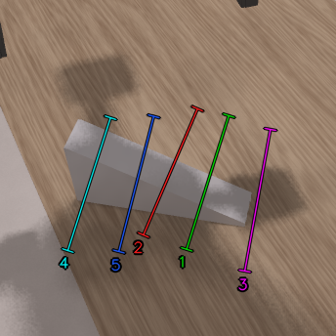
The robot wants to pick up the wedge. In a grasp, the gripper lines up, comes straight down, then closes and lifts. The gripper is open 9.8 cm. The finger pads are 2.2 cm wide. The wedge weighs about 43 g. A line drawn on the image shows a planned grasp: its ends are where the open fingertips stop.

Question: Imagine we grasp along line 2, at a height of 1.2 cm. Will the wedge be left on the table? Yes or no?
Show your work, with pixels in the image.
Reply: Open fingertips: [143, 234] and [197, 108]
Way in: clear.
The fingers overlap it by 1.5 cm from their tips.
Width at the pads: 2.5 cm
Once gripped, the pads press on it head-on.
Weight: about 43 g
Center of mass: [138, 177], 1.4 cm horizontally from the middle of where it's gripped
The pads can hold that.
Answer: No
